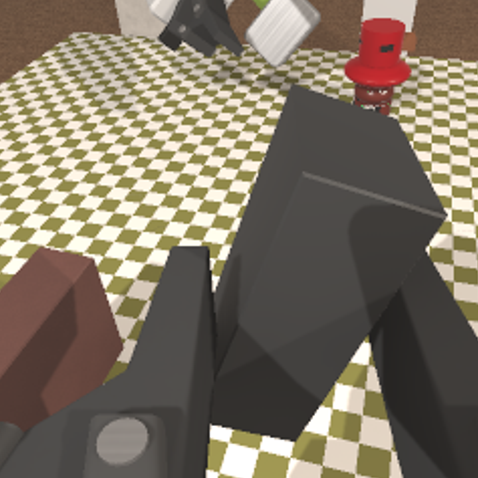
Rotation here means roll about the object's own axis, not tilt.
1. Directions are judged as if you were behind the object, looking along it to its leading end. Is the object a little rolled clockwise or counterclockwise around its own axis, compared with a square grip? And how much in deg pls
Clockwise, 19°
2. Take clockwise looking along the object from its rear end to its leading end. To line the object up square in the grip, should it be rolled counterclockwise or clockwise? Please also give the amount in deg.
Counterclockwise, 19°
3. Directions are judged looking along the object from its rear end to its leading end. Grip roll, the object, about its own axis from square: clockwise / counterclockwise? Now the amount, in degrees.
Clockwise, 19°
